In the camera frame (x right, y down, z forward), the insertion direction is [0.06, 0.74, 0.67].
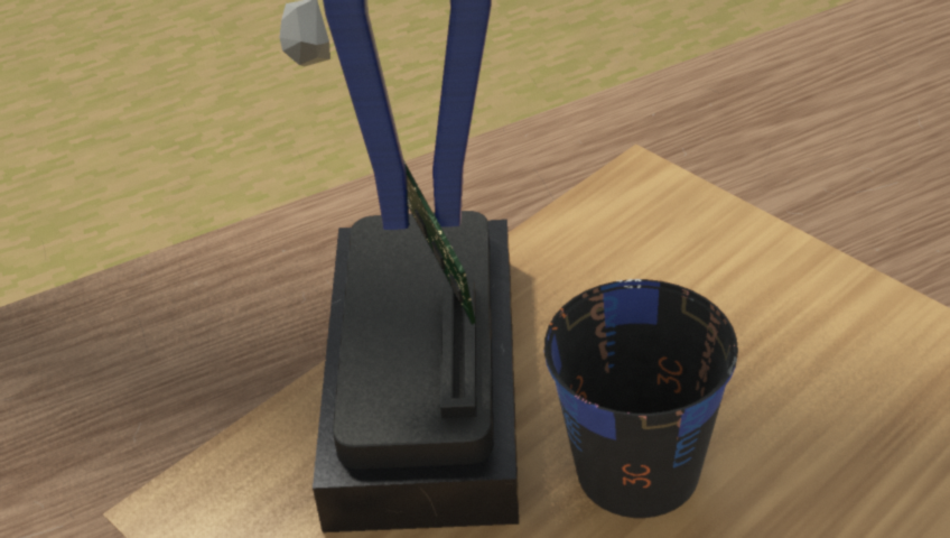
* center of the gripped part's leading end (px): [440, 261]
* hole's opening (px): [458, 339]
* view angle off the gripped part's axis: 28°
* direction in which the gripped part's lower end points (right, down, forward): [0.09, 0.46, 0.89]
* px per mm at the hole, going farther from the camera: 1.9
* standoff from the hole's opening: 0.0356 m
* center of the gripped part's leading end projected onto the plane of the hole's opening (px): [447, 334]
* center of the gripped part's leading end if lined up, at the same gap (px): [450, 267]

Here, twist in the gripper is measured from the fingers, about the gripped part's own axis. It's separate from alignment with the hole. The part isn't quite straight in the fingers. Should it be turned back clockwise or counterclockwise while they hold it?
It should be turned back clockwise, 24 degrees.

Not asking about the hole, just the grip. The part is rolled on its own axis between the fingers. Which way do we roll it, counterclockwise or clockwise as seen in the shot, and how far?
Clockwise, 24°

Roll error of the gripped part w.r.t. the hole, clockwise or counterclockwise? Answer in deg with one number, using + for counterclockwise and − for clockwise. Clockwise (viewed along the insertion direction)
24

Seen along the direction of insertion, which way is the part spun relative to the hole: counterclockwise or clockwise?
It's spun counterclockwise.

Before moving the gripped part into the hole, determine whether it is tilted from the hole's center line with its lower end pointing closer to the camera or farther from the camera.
farther

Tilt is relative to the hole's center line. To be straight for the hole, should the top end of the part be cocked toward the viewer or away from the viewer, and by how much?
Away from the viewer, 21°

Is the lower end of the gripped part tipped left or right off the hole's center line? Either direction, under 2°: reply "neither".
right

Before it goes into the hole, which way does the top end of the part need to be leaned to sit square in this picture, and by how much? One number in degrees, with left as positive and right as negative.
-3°

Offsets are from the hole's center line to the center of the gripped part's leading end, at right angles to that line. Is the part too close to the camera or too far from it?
Too far
